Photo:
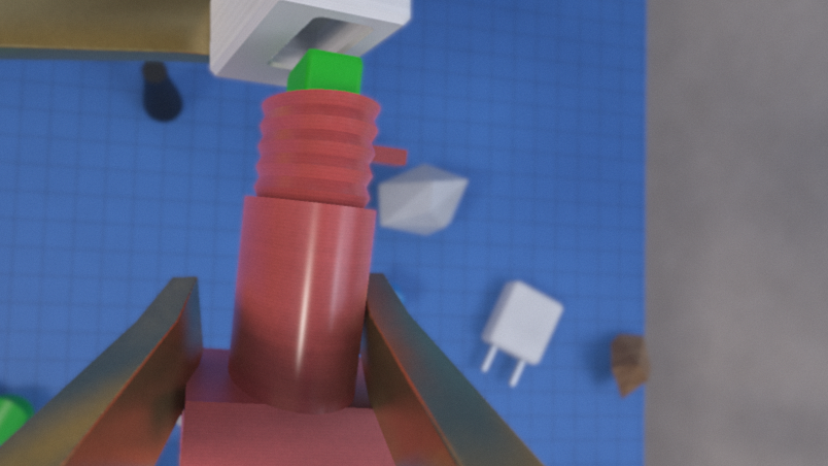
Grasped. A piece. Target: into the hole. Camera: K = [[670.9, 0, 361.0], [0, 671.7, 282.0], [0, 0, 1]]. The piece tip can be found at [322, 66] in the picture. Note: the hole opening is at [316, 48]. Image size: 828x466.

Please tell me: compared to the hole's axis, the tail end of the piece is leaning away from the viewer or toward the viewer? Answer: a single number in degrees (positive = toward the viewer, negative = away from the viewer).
-7
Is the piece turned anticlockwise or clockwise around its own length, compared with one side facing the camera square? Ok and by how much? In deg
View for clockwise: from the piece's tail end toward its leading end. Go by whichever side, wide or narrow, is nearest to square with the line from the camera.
clockwise, 10°
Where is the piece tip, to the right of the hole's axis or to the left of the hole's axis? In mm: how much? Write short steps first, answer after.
Leading end at [322, 66], hole at [316, 48]
Gap along the axis ≈ 3.1 mm
Pushed straight in, it lands at [322, 50]
Its miss has a component of 6.5 px to the right
Scale that way ≈ 5.37 px/mm
Offset = 6.5 / 5.37 = 1.2 mm
Answer: right, 1.2 mm
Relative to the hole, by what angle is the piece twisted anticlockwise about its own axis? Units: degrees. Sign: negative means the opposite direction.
11
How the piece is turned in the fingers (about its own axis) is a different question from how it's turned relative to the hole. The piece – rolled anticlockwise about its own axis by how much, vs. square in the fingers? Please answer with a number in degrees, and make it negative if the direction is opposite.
-10
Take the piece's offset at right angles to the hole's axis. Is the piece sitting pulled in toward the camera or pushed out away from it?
Pushed out away from the camera, 0.9 mm.
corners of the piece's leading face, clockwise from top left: [309, 48], [363, 57], [333, 81], [288, 73]
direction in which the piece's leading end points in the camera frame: [0.12, -0.99, -0.10]
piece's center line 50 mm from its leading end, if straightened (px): [319, 333]
